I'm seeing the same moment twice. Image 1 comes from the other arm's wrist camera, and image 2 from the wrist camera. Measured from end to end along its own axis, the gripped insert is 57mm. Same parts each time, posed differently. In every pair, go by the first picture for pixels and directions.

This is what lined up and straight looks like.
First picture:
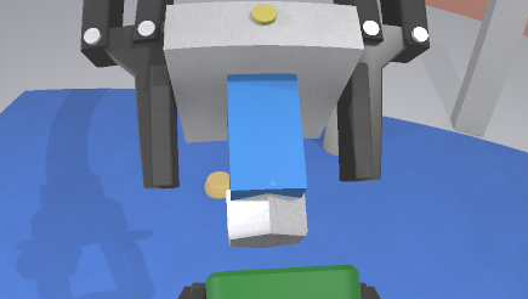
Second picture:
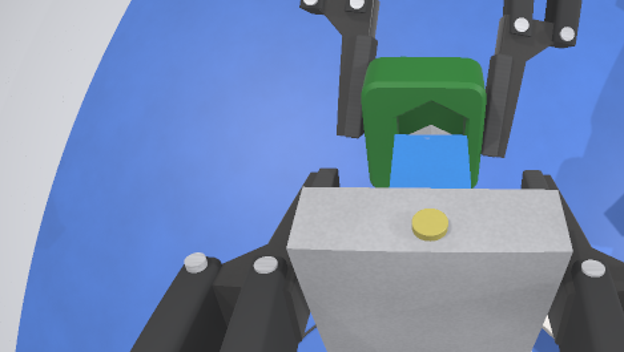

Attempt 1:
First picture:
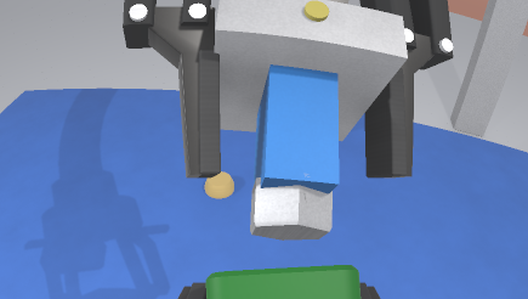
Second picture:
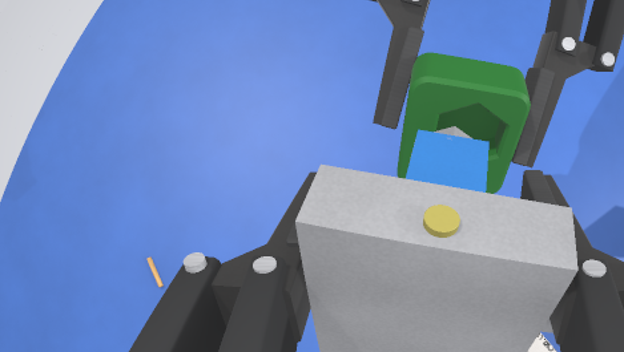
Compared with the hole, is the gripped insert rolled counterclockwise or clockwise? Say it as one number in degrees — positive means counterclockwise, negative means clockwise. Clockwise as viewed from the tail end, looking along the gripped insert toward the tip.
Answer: 3
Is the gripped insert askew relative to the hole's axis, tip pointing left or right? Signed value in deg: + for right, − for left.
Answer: -6
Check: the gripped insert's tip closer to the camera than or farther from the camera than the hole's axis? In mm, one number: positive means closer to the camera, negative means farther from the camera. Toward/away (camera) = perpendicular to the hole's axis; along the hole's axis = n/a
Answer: -0.5
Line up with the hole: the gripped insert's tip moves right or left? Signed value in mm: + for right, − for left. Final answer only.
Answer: -6.3
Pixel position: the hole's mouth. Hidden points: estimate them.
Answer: x=268, y=275
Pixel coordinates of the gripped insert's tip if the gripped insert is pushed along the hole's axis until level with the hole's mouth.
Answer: x=292, y=274
